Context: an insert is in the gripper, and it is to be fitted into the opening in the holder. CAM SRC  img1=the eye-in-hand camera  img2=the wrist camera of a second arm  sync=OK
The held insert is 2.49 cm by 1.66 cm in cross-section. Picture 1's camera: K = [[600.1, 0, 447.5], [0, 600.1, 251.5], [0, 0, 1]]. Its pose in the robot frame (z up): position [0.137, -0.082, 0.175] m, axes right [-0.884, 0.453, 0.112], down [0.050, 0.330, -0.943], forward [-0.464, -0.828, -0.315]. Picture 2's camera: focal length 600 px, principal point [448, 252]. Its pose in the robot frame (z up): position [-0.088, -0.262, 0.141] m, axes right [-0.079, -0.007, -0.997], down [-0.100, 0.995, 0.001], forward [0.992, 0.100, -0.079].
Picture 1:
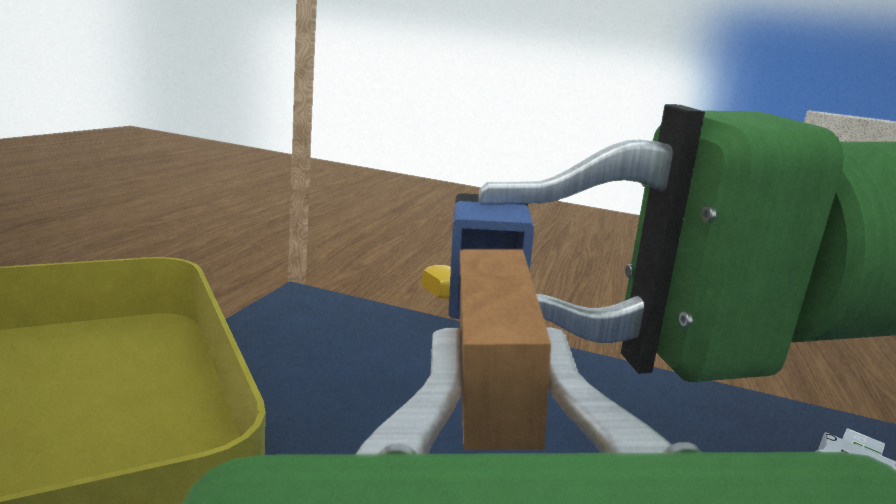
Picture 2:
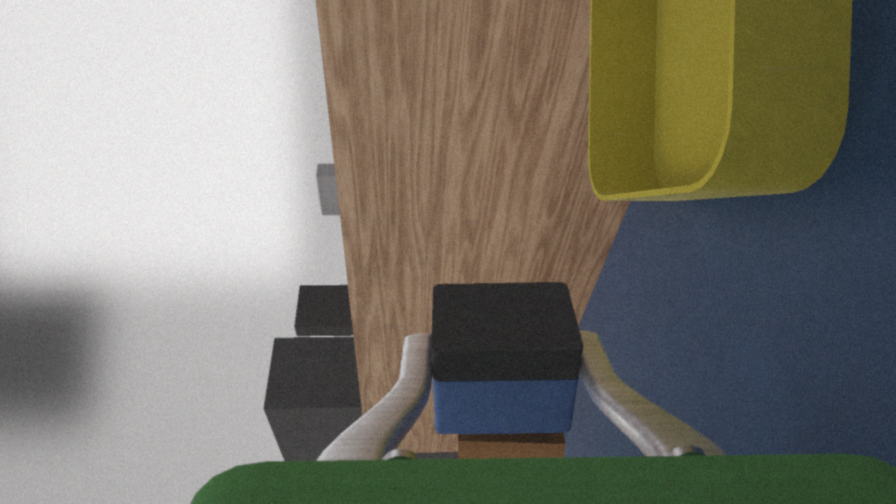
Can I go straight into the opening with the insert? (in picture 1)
Not yet. Tilt the insert's rear end 2 deg left, pivoting on its tip. Twist it 3 deg clockwise, as seen from its rear end. Shift the insert 2.7 mm towards the camera. Then guide it straight in.
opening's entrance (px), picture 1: [489, 272]
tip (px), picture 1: [490, 292]
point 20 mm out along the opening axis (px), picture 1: [491, 304]
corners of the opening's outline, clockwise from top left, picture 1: [461, 228], [524, 231], [516, 314], [457, 311]
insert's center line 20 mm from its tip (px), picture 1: [495, 328]
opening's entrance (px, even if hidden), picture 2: [499, 395]
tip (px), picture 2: [510, 415]
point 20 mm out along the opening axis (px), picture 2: [497, 448]
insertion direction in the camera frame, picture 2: [-0.02, -0.82, -0.57]
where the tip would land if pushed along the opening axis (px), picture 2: [511, 395]
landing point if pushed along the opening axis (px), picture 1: [489, 281]
